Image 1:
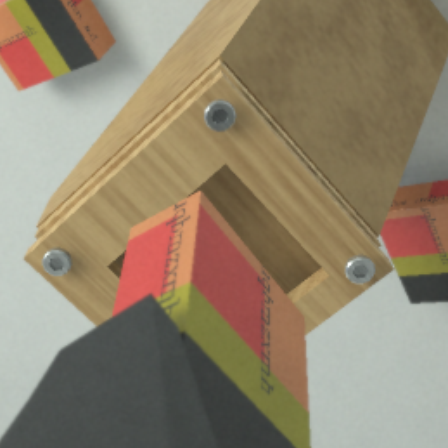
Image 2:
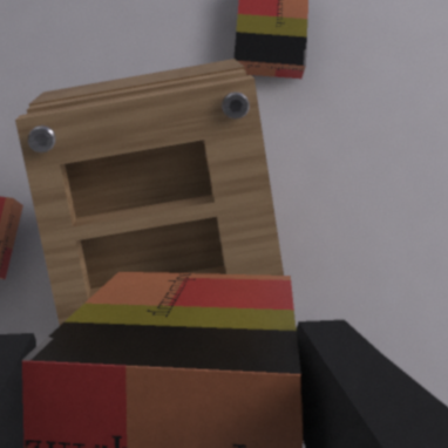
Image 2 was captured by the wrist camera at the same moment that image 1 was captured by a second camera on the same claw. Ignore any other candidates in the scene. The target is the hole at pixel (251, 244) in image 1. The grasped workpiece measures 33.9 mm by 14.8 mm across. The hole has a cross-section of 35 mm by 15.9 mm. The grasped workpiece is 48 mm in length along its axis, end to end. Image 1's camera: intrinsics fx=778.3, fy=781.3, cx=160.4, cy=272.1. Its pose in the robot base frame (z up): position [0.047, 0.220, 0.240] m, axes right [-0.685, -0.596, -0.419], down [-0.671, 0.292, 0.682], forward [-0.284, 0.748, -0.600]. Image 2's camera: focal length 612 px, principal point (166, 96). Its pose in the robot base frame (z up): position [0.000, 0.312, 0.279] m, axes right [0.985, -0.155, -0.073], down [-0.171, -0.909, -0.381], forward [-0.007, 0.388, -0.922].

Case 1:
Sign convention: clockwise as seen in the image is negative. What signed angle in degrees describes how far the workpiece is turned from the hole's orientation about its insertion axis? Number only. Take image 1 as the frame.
-7.8

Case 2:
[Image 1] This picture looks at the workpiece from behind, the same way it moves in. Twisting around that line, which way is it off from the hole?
Clockwise.

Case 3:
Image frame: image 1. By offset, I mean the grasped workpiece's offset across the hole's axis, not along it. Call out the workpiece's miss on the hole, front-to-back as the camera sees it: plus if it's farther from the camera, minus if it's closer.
-8.2 mm

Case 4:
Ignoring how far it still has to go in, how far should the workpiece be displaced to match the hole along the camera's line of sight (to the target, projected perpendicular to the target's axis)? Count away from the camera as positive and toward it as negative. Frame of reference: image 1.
+8.2 mm

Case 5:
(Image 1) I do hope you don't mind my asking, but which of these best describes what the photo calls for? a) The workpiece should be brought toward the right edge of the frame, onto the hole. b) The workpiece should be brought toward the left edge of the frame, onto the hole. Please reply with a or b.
a

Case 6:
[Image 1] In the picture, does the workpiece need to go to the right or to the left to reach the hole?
It needs to go to the right.

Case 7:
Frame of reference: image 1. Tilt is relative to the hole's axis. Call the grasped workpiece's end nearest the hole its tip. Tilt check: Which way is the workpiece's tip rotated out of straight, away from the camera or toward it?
The tip is rotated 15.4° toward the camera.

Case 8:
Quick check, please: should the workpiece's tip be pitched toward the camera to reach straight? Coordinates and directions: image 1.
No
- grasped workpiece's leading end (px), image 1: (220, 273)
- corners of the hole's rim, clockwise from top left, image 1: (170, 211), (225, 163), (329, 275), (274, 318)
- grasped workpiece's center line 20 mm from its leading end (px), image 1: (215, 355)
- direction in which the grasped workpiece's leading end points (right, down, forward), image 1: [0.10, -0.66, 0.75]
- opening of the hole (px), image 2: (151, 258)
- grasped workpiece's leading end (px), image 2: (203, 311)
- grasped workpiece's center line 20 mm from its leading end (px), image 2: (189, 347)
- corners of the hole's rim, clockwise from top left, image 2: (75, 240), (217, 216), (227, 276), (87, 300)
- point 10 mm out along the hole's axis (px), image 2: (151, 277)
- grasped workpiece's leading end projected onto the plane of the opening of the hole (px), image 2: (193, 248)
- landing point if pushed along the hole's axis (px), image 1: (216, 213)

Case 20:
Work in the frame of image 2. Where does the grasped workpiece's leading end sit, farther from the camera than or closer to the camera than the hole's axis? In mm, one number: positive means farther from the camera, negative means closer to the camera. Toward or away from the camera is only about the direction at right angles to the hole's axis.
-1.8
